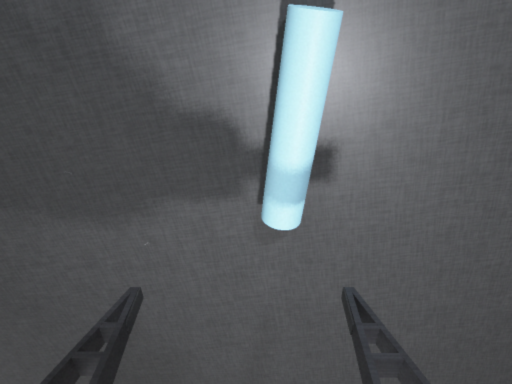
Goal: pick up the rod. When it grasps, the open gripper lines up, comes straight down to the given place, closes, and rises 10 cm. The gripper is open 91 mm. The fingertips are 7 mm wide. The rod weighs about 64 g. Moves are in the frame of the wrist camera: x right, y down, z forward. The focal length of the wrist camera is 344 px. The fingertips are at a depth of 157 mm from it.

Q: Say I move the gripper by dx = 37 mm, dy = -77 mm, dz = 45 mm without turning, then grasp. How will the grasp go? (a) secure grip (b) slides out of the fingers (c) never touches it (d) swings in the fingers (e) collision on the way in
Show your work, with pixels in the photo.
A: Open fingertips: (230, 139) and (385, 137)
Their height above the table: 13 mm
Way in: clear.
The fingers overlap it by 13 mm from their tips.
Width at the pads: 26 mm
Once gripped, the pads press on it about 5° from head-on.
Weight: about 64 g
Center of mass: (295, 130), 5 mm horizontally from the middle of where it's gripped
The pads can hold that.
Answer: a
